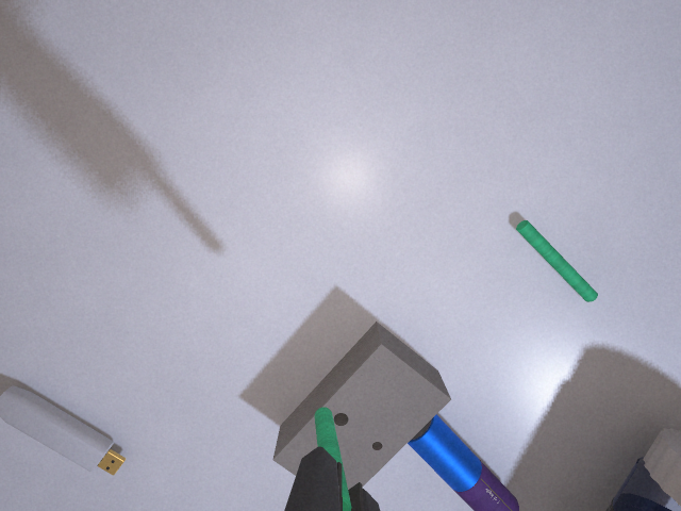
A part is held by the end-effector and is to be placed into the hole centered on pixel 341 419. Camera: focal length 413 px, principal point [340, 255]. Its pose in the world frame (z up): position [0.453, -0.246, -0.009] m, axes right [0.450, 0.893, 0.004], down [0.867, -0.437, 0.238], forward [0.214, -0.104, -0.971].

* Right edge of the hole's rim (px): [348, 419]
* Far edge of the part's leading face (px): [323, 421]
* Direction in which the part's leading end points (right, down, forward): [-0.11, -0.04, 0.99]
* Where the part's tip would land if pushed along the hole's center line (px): [326, 364]

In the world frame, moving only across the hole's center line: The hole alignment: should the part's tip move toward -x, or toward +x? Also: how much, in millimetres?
+x, 19.1 mm

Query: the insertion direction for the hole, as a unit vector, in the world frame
[0.00, 0.00, -1.00]

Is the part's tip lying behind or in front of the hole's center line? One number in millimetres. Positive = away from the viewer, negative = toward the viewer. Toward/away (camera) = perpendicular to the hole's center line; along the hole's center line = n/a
-19.0

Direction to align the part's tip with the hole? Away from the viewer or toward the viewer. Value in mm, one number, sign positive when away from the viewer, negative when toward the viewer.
19.0

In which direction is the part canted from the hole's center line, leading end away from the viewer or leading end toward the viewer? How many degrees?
Away, 12°

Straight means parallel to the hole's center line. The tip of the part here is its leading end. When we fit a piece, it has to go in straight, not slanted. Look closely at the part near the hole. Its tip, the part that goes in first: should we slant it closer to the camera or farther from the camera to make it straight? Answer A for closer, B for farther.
A

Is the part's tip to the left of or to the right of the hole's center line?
Left

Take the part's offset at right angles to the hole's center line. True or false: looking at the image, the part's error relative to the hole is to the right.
False

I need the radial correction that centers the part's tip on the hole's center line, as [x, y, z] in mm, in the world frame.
[19.1, -4.6, 0.0]

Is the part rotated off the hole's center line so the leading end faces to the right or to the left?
Left

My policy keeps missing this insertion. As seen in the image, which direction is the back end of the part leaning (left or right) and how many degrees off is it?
Right, 6 degrees
